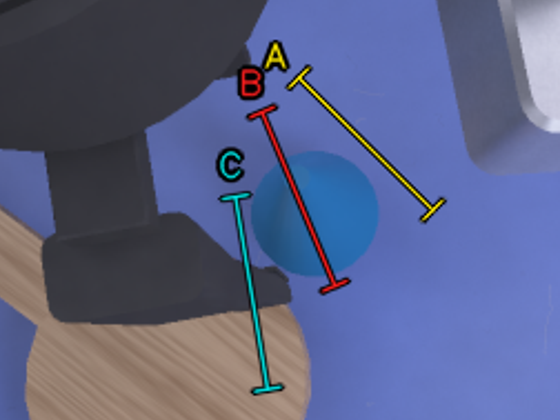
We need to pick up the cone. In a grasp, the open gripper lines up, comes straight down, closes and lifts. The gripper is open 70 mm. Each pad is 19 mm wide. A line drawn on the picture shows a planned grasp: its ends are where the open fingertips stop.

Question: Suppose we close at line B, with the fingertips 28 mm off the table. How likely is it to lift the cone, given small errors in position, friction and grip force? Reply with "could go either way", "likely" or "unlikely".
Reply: likely
